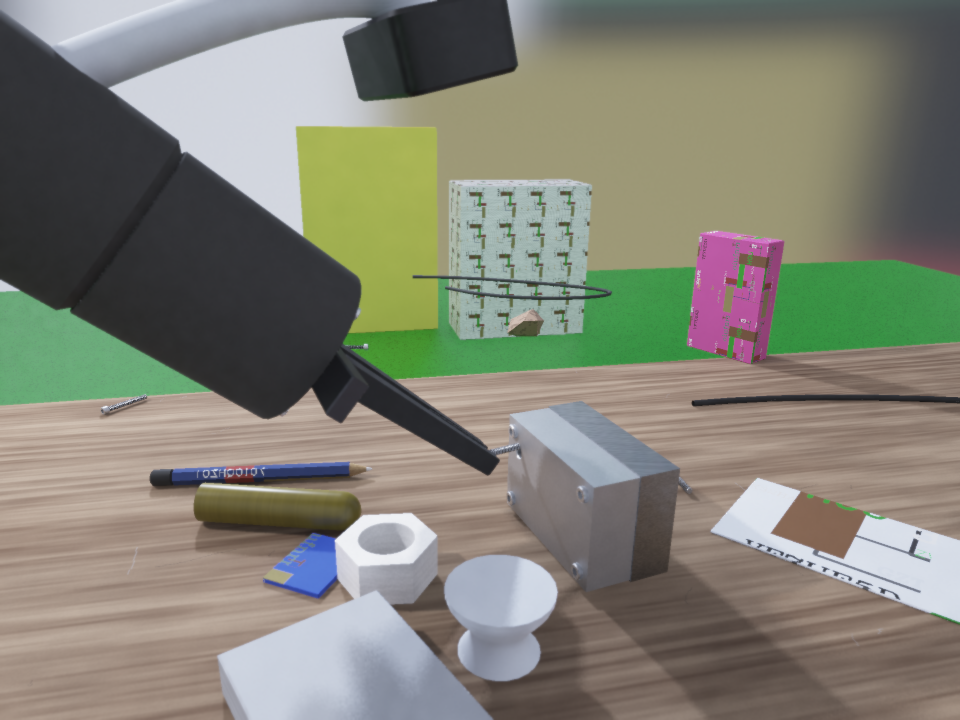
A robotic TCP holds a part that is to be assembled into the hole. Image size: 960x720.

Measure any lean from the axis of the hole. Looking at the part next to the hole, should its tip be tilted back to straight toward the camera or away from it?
Its tip should be tilted back toward the camera.
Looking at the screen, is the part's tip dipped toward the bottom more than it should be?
No
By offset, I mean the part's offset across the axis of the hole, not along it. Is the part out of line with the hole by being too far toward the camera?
Yes
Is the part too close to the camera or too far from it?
Too close
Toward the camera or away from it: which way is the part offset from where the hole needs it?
Toward
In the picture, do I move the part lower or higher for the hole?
Move it lower in the picture.
